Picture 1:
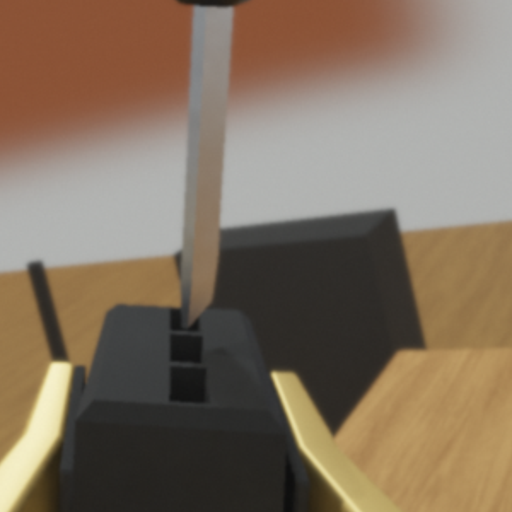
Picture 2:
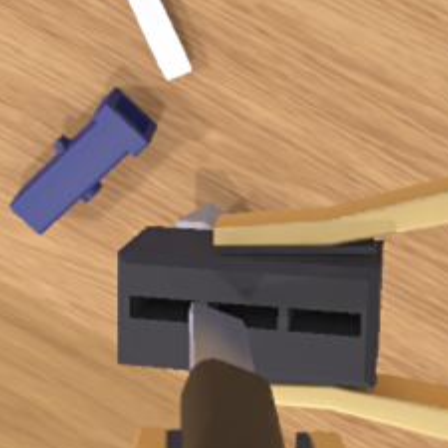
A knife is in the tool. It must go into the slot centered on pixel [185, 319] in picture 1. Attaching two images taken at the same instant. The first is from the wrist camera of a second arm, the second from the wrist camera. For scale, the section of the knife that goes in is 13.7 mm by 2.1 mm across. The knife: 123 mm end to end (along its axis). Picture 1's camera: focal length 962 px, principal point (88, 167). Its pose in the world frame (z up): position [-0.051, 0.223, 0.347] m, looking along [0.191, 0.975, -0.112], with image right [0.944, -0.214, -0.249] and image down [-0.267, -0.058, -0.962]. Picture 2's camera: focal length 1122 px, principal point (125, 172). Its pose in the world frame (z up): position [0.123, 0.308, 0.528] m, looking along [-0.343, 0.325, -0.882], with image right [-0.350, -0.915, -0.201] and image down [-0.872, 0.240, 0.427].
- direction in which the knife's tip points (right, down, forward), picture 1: [-0.02, 0.95, 0.30]
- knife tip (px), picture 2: (216, 312)

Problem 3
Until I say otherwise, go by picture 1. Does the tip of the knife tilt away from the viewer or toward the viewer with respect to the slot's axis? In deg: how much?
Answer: away, 12 degrees

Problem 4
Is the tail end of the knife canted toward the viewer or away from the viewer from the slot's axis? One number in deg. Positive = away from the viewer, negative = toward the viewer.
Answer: -12
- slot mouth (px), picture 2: (163, 309)
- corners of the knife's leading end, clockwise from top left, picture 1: (206, 299), (211, 300), (187, 328), (181, 327)
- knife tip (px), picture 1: (197, 313)
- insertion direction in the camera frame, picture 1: [-0.03, 1.00, 0.09]
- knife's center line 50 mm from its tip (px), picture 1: (212, 34)
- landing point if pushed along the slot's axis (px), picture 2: (220, 307)

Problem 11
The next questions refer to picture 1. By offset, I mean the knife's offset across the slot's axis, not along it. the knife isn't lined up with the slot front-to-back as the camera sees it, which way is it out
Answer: forward, toward the camera

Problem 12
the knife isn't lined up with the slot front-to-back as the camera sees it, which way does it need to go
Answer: back, away from the camera
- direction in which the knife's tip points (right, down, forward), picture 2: [0.05, -0.16, 0.99]
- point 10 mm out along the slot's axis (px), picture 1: (187, 268)
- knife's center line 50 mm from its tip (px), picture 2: (224, 384)
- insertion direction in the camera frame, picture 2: [0.25, -0.16, 0.95]
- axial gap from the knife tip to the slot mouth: 4.8 mm

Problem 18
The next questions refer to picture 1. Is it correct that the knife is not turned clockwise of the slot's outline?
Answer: No
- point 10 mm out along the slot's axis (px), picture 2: (154, 320)
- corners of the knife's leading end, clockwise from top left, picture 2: (193, 301), (242, 320), (240, 324), (191, 305)
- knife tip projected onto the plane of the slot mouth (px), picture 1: (196, 339)

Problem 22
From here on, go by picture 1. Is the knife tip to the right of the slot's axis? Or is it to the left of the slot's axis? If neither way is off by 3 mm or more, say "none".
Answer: none

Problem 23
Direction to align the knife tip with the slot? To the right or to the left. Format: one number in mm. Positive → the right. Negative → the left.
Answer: -2.1
